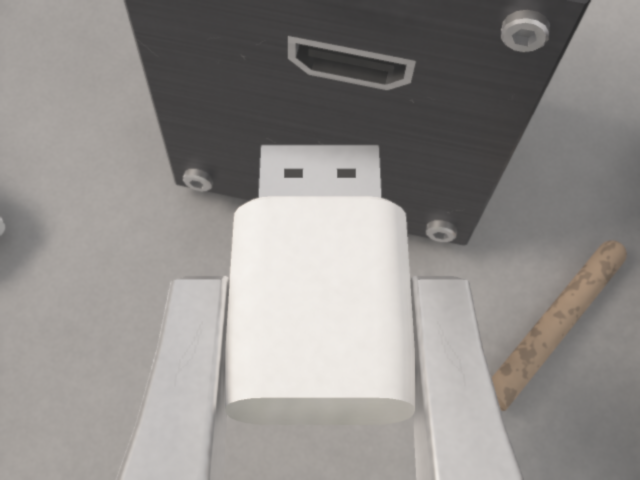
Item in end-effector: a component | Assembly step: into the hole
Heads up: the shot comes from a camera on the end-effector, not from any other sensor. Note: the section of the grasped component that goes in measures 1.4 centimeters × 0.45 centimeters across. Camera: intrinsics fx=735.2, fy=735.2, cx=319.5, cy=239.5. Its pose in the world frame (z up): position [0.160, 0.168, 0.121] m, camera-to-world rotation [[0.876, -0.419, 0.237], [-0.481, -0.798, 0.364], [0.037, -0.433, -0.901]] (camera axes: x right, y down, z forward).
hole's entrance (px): x=349, y=65
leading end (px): x=319, y=154
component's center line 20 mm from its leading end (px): x=319, y=304
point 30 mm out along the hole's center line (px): x=296, y=275
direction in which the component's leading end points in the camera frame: [0.00, -0.87, 0.49]
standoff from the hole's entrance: 13.4 mm
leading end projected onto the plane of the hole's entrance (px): x=341, y=70
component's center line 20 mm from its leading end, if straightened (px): x=281, y=304
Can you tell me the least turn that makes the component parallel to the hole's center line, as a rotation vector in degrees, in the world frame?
[3, -3, -12]
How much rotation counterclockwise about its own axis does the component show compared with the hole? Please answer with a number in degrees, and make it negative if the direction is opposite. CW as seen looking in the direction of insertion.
2.5
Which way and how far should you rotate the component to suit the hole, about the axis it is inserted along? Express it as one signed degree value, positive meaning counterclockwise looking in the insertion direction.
-2.5°
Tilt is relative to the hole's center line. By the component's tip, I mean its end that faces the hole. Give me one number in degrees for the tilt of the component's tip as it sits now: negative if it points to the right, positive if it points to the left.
+11.7°
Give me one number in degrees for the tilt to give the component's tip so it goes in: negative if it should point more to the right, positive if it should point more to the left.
-11.7°
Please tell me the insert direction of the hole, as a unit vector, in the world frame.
[0.66, 0.75, 0.00]
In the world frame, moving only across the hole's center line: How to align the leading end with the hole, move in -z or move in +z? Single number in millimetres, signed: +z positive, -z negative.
1.2
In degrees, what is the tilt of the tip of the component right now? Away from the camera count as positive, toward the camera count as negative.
+5.2°
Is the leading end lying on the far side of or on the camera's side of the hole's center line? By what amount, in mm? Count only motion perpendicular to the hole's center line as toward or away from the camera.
1.2 mm to the far side
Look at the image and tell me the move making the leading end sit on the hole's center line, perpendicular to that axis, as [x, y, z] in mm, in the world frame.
[0.7, -0.6, 1.2]
